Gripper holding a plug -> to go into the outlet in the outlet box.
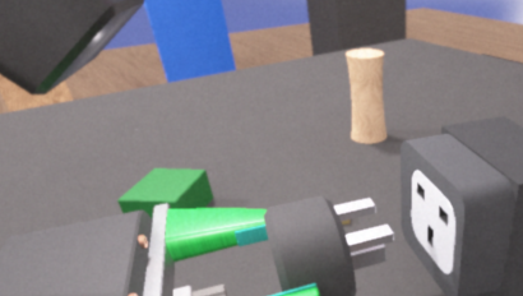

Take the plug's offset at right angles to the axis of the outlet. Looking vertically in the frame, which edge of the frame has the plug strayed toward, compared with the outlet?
The bottom edge
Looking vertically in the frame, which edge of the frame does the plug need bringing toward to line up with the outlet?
The top edge
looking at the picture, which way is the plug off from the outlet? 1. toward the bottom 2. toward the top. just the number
1
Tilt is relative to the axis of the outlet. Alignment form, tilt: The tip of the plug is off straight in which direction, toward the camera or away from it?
The tip is off straight by 2.3° toward the camera.
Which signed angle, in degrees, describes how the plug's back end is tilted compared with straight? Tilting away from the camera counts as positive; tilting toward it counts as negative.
+2.3°
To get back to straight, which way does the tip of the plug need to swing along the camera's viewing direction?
Away from the camera
